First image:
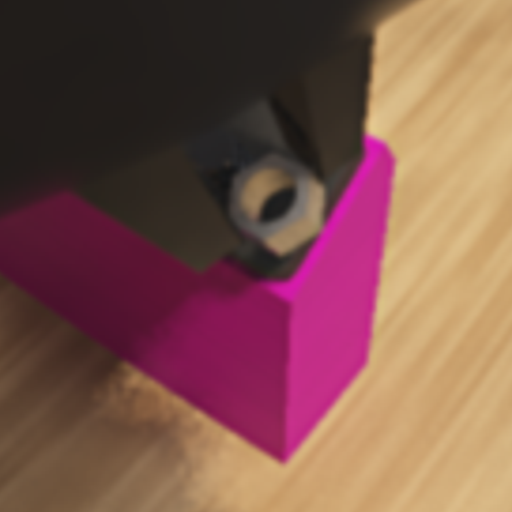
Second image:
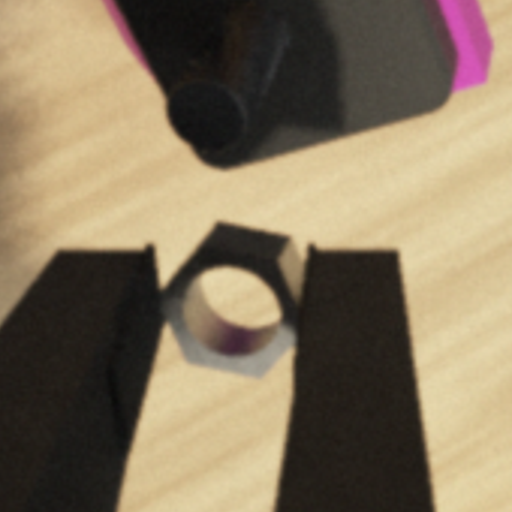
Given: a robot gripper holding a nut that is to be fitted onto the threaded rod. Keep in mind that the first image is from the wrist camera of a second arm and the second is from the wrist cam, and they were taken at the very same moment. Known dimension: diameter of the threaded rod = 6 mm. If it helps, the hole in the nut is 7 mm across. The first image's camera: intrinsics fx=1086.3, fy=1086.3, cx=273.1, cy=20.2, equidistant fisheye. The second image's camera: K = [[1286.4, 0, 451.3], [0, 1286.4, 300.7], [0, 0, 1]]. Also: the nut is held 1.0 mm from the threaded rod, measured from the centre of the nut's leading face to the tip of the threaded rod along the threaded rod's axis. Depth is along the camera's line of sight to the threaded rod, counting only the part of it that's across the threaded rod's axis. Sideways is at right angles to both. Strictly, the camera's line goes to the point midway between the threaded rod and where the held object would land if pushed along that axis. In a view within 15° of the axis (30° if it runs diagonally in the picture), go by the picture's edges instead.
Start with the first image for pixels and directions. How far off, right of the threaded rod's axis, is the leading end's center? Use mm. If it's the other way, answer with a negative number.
9.7
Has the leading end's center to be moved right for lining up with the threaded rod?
No
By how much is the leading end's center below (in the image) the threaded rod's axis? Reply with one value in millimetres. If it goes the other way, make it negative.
9.3
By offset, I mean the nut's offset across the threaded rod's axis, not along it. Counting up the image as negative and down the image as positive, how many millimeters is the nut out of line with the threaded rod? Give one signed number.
+9.3 mm
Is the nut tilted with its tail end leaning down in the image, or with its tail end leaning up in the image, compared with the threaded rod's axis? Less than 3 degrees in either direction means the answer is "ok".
Up
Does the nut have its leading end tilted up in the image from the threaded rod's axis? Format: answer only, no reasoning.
No
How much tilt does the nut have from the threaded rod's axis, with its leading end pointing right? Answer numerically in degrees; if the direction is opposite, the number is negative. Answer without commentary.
5.3
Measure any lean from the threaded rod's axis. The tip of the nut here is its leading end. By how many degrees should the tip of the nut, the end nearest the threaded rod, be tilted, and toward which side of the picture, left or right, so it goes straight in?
5.3° to the left
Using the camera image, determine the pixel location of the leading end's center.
(285, 213)
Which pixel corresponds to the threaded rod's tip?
(212, 148)
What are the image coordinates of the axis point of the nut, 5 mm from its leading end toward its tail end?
(269, 196)
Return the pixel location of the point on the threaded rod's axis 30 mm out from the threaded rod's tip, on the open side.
(113, 56)
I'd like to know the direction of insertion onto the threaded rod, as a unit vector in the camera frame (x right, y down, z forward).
[0.28, 0.41, 0.86]
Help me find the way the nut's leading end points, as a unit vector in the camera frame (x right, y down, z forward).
[0.37, 0.53, 0.76]
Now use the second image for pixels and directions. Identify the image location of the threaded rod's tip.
(205, 117)
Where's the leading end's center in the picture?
(247, 284)
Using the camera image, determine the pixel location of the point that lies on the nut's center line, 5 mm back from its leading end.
(231, 313)
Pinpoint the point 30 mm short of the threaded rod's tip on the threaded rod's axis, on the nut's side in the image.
(50, 385)
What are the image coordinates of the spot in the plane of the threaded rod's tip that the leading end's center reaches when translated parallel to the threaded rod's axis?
(250, 277)
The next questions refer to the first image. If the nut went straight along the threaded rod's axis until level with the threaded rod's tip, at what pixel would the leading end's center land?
(287, 215)
